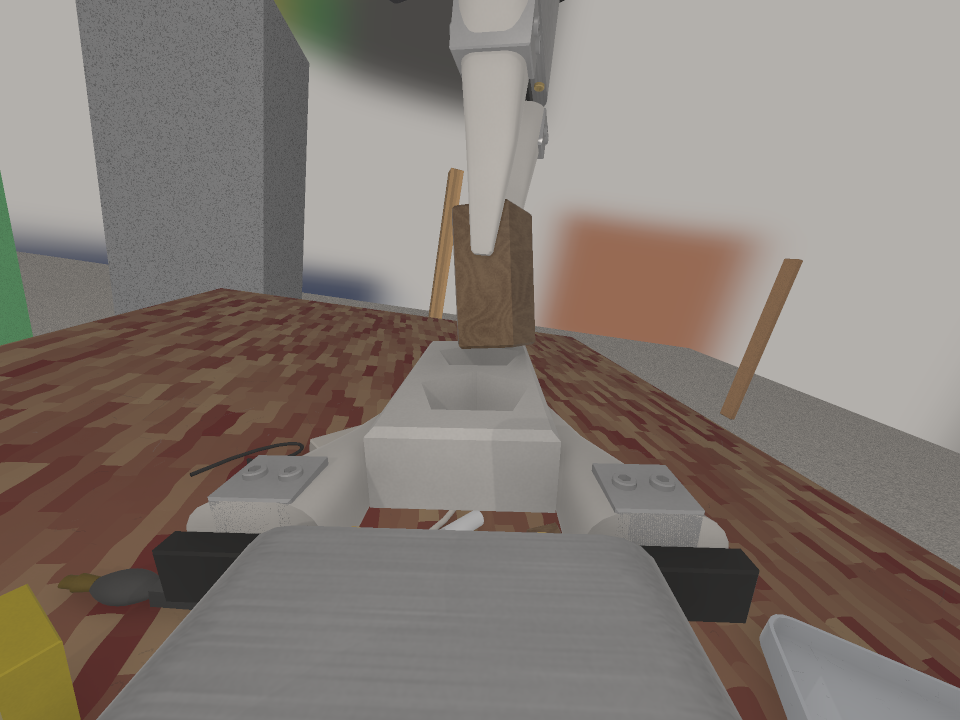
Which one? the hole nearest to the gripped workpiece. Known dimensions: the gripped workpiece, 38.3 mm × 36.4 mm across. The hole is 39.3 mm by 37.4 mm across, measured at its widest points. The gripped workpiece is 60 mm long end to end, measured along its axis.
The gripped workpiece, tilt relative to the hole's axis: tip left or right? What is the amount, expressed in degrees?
right, 3°
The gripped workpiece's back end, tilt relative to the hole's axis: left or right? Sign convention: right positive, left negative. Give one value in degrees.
-3
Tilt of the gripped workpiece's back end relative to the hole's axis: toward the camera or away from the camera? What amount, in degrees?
away, 11°
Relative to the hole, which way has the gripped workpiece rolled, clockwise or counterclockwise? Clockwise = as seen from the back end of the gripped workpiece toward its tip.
clockwise
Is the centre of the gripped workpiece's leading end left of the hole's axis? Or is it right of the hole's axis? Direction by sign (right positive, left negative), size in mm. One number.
+6.6
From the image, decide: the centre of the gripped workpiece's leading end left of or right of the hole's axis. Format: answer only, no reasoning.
right
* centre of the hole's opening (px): (479, 354)
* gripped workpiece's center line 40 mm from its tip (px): (489, 259)
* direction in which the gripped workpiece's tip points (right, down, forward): [0.04, 0.99, 0.09]
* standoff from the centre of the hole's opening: 3.6 mm
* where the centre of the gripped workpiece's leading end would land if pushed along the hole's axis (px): (493, 353)
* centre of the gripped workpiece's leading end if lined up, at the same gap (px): (479, 347)
